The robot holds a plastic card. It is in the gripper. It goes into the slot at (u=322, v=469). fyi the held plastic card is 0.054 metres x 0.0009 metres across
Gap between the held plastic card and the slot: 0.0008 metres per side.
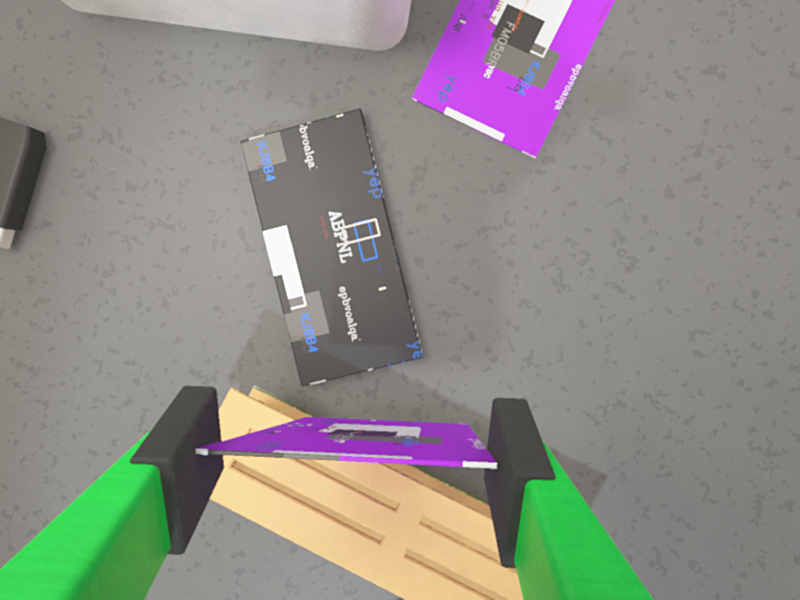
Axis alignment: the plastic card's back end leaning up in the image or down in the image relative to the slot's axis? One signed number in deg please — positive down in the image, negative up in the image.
1
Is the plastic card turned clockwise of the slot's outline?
No.
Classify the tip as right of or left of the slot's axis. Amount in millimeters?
right, 21.0 mm
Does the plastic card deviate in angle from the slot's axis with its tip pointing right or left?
right
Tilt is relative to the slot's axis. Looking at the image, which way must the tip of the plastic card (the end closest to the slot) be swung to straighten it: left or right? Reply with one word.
left
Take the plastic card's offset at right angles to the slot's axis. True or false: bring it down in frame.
True
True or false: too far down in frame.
False
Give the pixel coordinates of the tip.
[385, 421]
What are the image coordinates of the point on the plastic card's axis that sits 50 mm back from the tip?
[367, 437]
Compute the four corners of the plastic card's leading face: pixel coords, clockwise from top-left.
[309, 417], [463, 423], [463, 426], [309, 419]
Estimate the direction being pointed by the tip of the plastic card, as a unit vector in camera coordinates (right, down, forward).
[0.07, 0.16, 0.99]
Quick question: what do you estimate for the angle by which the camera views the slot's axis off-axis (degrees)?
10 deg
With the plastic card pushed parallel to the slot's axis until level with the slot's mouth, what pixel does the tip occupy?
[385, 420]
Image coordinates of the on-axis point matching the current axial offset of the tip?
[321, 471]
